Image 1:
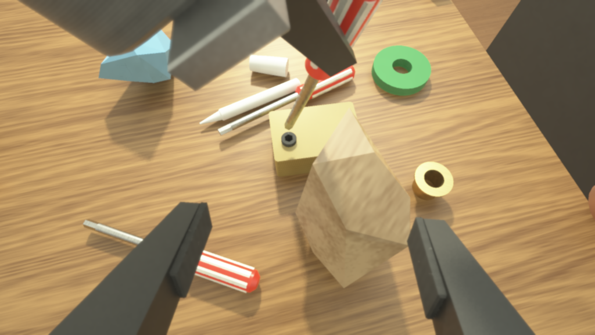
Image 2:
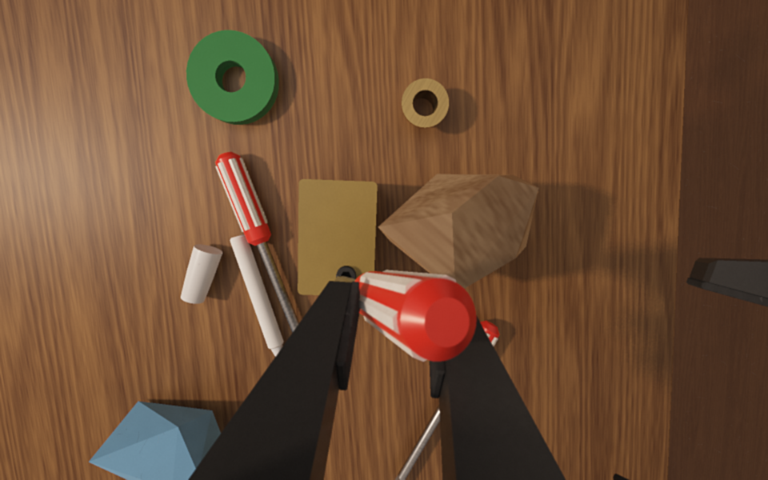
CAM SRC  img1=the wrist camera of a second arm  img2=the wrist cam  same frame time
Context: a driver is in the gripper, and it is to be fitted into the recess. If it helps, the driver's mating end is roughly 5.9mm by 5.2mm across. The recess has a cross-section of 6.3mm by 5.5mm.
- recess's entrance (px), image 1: (288, 138)
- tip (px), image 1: (288, 126)
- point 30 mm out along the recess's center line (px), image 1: (287, 112)
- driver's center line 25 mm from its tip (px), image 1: (296, 110)
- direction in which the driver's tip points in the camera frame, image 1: [-0.21, 0.24, 0.95]
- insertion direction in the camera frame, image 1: [0.01, 0.44, 0.90]
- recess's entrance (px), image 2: (345, 276)
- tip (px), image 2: (339, 281)
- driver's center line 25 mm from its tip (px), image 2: (347, 284)
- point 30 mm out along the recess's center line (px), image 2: (340, 292)
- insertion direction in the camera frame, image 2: [-0.01, -0.11, 0.99]
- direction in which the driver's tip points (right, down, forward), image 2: [-0.25, 0.07, 0.97]
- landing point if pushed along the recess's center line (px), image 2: (341, 276)
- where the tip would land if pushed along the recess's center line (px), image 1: (288, 135)

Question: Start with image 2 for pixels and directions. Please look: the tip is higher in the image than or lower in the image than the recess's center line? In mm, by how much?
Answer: 0 mm

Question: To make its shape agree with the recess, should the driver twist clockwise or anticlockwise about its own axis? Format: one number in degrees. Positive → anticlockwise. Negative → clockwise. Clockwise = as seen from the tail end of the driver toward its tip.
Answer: 1

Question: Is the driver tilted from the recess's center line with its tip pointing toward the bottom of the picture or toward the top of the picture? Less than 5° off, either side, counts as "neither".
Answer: down

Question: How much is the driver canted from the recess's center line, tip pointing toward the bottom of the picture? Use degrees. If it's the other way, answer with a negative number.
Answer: 11

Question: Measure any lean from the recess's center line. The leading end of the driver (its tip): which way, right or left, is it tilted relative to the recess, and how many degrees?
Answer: Left, 14°

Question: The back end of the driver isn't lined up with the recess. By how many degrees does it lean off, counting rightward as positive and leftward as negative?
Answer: +14°
